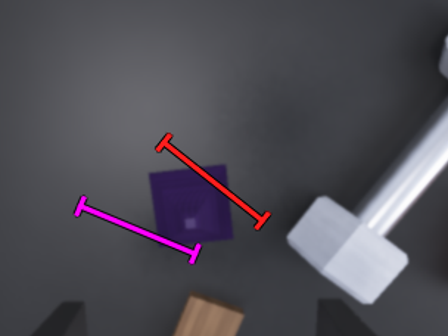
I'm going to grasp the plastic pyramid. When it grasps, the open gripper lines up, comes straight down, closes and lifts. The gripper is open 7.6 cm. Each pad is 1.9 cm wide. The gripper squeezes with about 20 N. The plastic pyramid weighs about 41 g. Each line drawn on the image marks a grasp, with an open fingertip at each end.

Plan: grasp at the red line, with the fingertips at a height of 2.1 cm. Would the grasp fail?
Yes
